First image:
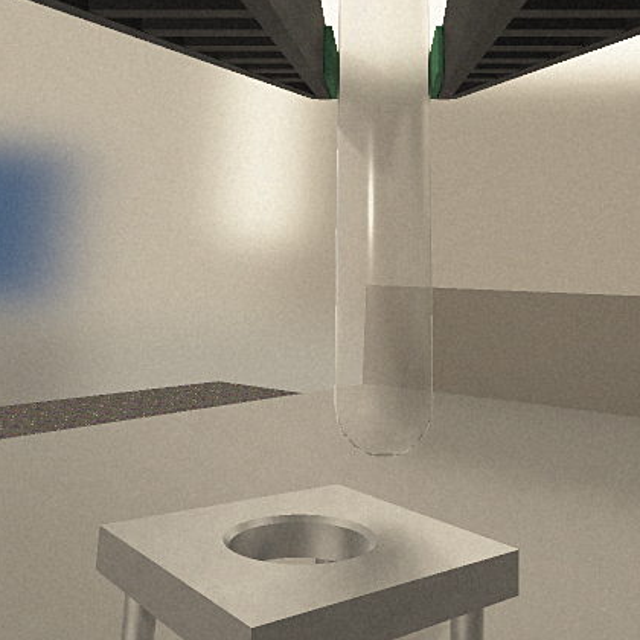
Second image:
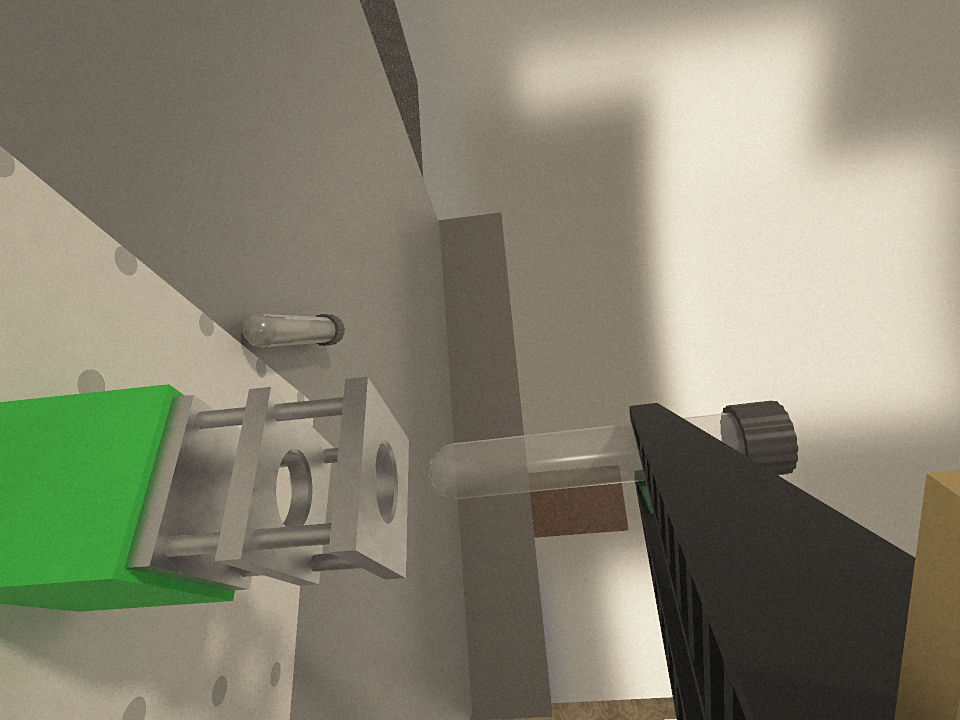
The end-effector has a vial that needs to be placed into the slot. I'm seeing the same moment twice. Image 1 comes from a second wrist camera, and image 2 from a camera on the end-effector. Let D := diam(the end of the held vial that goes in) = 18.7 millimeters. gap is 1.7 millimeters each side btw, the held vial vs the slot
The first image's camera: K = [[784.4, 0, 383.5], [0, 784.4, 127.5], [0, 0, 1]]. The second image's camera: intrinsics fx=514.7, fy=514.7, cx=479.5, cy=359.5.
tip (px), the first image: (383, 455)
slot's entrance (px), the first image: (300, 537)
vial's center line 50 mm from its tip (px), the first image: (383, 189)
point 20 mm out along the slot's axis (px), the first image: (307, 402)
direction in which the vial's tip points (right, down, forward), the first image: [0.00, 0.99, -0.16]
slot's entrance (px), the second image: (387, 481)
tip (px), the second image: (430, 473)
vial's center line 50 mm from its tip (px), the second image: (576, 458)
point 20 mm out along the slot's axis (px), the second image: (454, 475)
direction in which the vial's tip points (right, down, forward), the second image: [-0.98, 0.13, 0.12]
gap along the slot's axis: 7.6 mm
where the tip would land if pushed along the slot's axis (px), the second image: (408, 475)
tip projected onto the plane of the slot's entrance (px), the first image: (382, 498)

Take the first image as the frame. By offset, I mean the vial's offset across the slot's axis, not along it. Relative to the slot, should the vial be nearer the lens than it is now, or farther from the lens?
Nearer

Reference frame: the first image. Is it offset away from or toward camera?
Away

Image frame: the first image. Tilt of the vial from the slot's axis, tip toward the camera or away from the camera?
away

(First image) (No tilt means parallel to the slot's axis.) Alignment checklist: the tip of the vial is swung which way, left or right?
right

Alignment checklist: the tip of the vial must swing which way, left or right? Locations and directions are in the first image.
left

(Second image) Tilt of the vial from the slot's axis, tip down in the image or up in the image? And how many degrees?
down, 1 degree

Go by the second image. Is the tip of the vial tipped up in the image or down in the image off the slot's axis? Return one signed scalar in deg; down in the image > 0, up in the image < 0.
1
